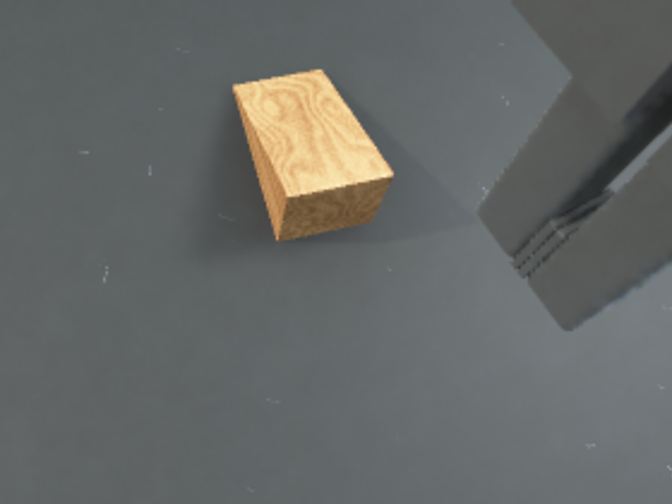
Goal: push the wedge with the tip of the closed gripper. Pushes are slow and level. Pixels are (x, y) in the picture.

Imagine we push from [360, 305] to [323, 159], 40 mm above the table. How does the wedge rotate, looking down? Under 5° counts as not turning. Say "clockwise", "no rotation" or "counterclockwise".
no rotation

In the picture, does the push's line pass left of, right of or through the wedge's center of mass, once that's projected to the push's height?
Through it

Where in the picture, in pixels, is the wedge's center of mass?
[311, 159]

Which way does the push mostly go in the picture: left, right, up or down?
up
